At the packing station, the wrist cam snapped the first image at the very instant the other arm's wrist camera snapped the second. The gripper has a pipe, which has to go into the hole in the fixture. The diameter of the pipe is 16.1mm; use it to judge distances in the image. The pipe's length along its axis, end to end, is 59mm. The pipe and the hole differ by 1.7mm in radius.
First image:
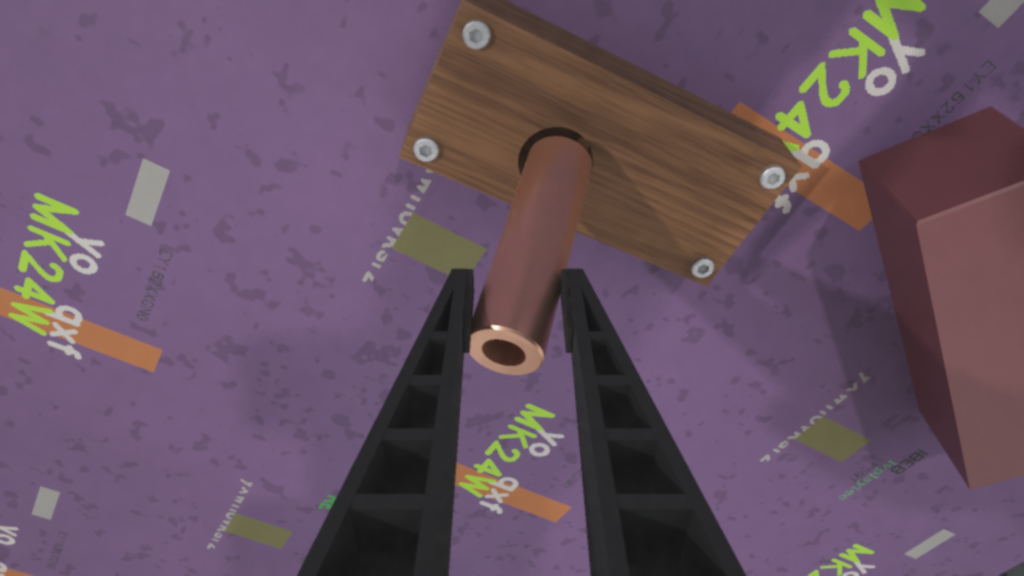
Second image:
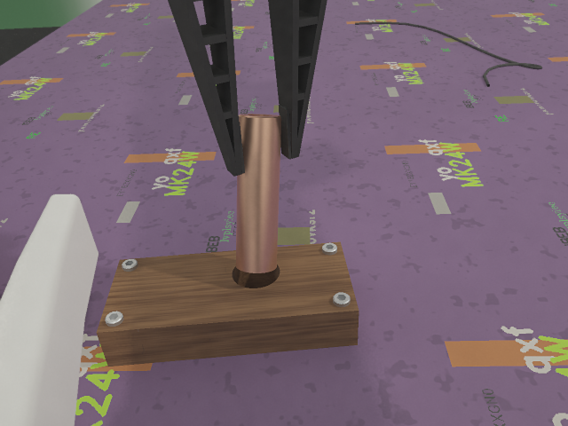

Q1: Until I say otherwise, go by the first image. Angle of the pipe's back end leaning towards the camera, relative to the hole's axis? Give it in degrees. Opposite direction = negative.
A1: -12
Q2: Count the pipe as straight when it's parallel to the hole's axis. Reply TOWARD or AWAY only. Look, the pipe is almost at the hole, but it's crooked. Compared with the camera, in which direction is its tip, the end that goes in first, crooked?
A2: TOWARD
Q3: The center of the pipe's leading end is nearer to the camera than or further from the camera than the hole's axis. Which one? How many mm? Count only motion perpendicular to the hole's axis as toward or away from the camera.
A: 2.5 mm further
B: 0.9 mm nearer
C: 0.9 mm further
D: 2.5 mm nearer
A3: D
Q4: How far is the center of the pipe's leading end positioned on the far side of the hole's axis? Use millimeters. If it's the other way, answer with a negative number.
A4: -2.5
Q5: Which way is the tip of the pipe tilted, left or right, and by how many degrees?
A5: Right, 15 degrees
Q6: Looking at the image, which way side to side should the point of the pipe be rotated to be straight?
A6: Left
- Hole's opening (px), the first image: [555, 162]
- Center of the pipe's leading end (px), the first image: [559, 162]
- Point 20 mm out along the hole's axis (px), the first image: [559, 200]
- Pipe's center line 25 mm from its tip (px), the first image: [538, 233]
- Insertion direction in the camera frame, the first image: [0.00, -0.59, 0.81]
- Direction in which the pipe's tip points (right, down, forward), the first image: [0.23, -0.75, 0.62]
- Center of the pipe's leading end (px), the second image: [256, 265]
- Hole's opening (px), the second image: [255, 272]
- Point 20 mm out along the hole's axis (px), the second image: [251, 232]
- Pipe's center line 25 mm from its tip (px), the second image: [257, 204]
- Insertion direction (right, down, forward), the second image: [0.05, 0.84, 0.54]
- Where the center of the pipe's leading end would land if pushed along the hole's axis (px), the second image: [257, 276]
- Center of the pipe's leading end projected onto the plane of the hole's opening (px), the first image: [558, 153]
